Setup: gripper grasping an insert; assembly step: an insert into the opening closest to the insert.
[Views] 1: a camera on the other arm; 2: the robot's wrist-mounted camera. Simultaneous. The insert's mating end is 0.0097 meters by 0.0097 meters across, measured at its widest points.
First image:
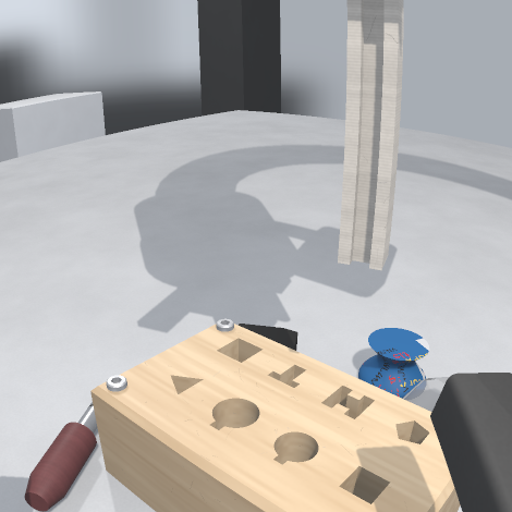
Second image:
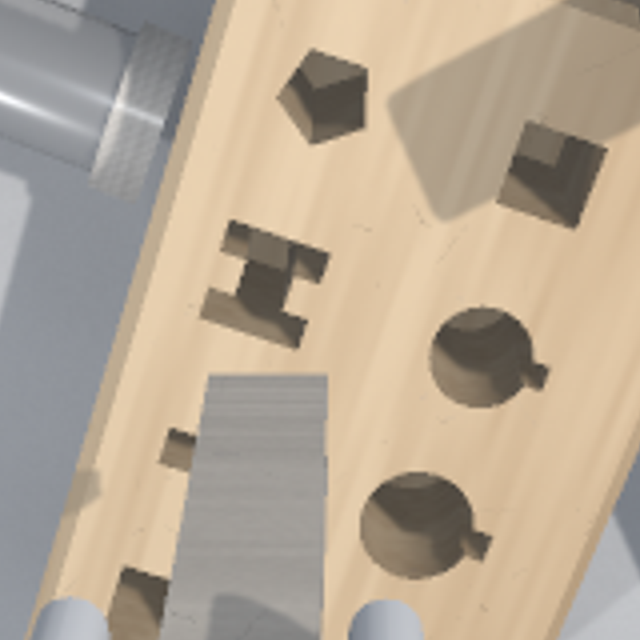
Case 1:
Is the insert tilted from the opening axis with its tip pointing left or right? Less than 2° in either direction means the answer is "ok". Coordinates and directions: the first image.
ok
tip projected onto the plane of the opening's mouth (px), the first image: (344, 405)
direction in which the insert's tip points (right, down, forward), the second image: [0.02, -0.48, 0.87]
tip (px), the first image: (363, 258)
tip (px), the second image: (268, 431)
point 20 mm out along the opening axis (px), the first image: (358, 335)
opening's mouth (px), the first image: (348, 401)
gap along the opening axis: 40.4 mm
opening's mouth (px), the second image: (264, 285)
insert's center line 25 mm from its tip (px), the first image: (372, 146)
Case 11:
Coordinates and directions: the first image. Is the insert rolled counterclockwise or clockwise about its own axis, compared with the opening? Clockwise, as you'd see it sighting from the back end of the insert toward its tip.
counterclockwise
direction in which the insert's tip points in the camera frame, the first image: [0.04, 0.86, 0.51]
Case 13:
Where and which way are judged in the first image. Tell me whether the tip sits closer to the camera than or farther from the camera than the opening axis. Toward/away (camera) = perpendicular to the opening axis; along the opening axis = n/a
closer
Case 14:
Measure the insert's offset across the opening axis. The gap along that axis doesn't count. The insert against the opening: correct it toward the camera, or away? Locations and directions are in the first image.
away
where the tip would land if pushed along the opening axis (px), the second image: (283, 291)
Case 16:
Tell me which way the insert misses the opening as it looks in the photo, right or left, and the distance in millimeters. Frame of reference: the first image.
Left, 0.8 millimeters
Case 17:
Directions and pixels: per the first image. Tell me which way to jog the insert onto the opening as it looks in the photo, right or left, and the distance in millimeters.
Right, 0.8 millimeters
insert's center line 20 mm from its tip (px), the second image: (259, 522)
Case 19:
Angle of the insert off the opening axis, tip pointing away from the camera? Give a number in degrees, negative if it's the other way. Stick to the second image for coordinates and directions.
0.0
